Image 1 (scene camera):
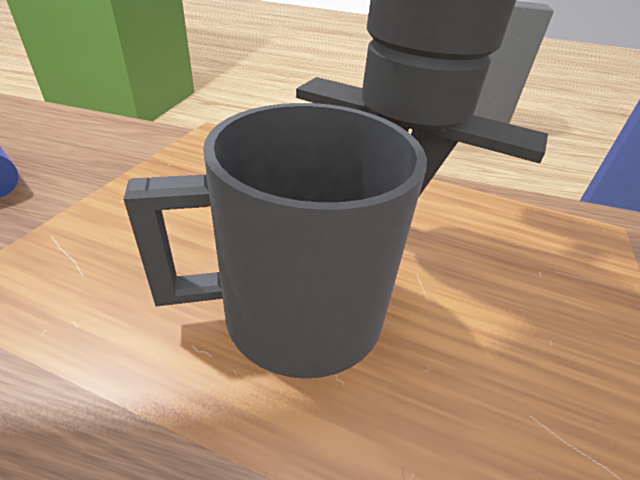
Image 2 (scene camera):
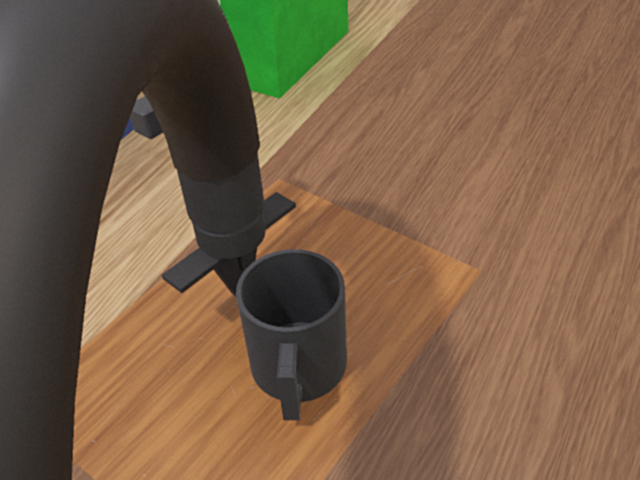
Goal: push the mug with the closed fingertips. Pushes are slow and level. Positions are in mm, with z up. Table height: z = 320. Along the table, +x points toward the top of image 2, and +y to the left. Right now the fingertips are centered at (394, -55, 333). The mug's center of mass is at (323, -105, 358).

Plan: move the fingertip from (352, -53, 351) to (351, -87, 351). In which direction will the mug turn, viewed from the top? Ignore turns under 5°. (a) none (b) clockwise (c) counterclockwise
b

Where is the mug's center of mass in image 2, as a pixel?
(294, 337)
